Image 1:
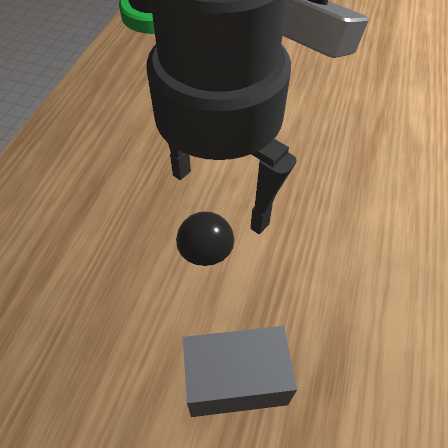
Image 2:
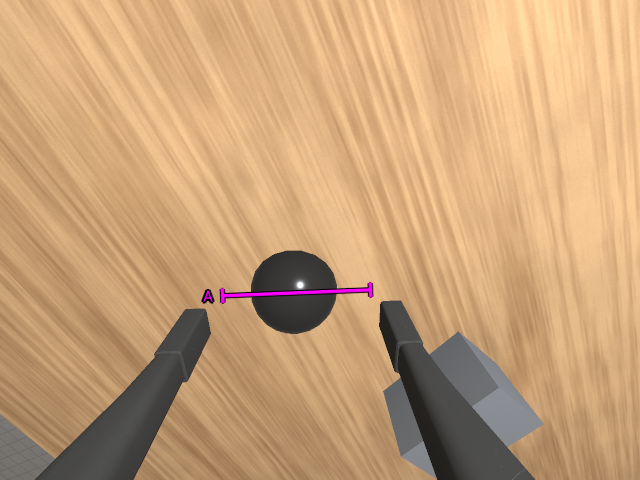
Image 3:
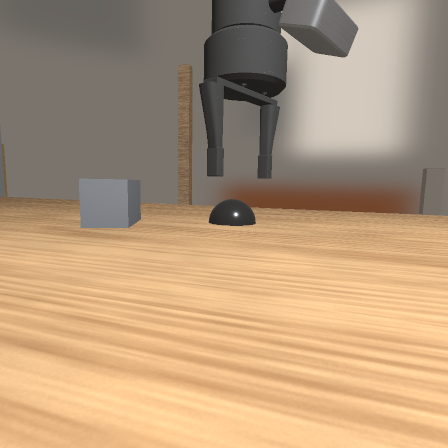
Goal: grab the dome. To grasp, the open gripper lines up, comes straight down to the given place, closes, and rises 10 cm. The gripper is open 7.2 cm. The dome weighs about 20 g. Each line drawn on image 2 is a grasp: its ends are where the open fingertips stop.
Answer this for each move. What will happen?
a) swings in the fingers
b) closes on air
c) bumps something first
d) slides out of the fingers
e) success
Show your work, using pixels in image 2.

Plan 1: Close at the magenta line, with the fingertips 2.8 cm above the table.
Open fingertips: [222, 295] and [370, 289]
Way in: clear.
Between the pads: nothing. They close 0.5 cm short of it.
Answer: b
